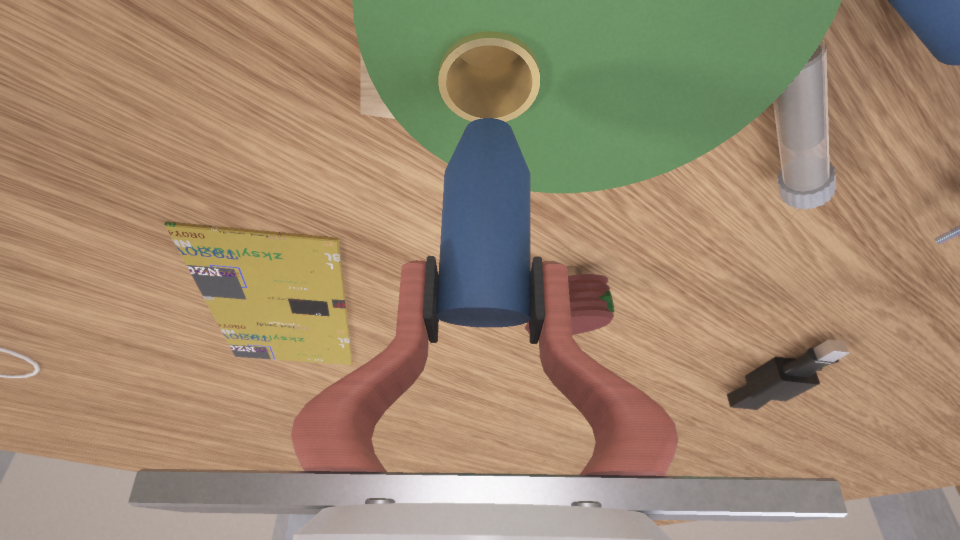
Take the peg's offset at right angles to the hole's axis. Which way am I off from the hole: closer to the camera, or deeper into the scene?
Deeper into the scene.

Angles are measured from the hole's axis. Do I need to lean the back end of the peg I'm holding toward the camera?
Yes.
